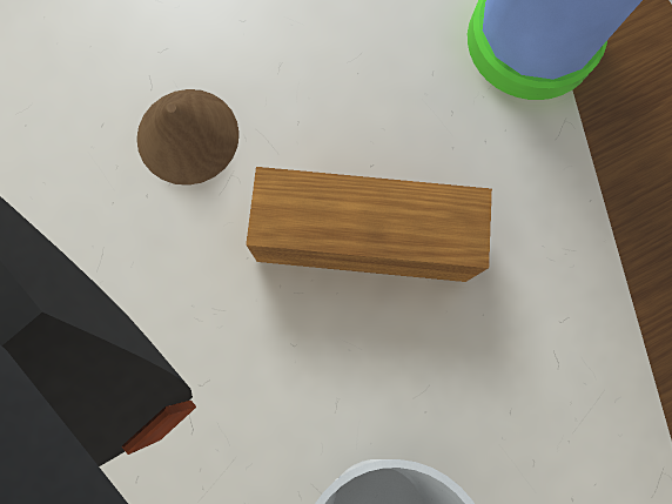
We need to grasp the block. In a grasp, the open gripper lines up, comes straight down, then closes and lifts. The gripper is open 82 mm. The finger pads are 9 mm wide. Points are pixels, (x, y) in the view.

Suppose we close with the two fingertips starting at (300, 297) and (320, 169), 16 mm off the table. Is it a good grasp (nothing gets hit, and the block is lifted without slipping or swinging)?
Yes
